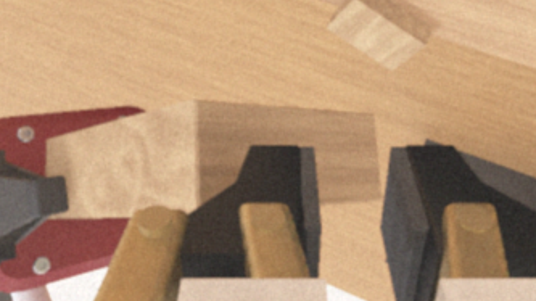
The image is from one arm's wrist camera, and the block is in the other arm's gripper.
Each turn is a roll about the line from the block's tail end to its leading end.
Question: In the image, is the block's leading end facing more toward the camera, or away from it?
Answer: Toward
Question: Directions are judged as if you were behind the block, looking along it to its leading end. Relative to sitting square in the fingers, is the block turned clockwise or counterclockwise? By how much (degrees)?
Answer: Counterclockwise, 8°
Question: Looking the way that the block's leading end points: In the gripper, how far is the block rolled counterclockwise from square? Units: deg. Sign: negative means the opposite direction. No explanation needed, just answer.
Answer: 8
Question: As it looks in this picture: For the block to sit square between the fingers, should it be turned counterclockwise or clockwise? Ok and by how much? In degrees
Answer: Counterclockwise, 8°
